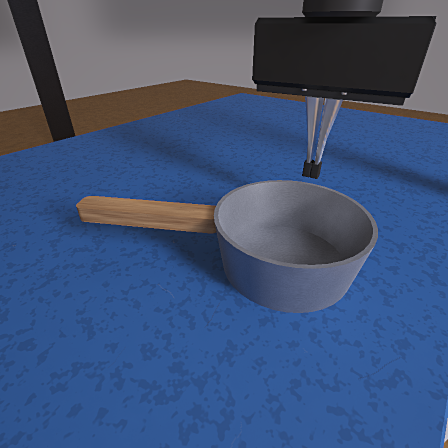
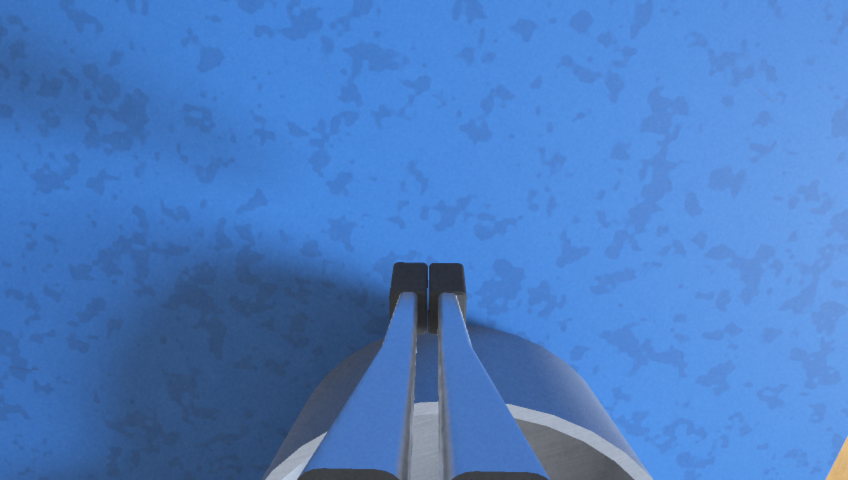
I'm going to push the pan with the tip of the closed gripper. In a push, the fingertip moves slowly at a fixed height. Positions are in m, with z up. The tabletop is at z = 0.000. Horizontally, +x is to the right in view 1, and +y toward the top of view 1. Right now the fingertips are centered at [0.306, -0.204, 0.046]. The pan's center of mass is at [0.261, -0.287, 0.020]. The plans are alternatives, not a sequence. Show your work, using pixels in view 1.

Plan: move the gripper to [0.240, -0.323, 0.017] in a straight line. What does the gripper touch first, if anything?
Path of the gripper's tip: [310, 175] to [256, 276]
Height above the table: 0.046 m to 0.017 m
After 0.025 m, a finger hits the pan at [304, 182].
Answer: The pan

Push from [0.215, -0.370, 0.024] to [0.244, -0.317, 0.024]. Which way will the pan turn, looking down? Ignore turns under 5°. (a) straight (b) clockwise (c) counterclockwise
Center of mass: [276, 244]
Path: [222, 322] to [261, 264]
The line of the push goes through the center of mass.
That leaves almost no lever to turn it.
Answer: a
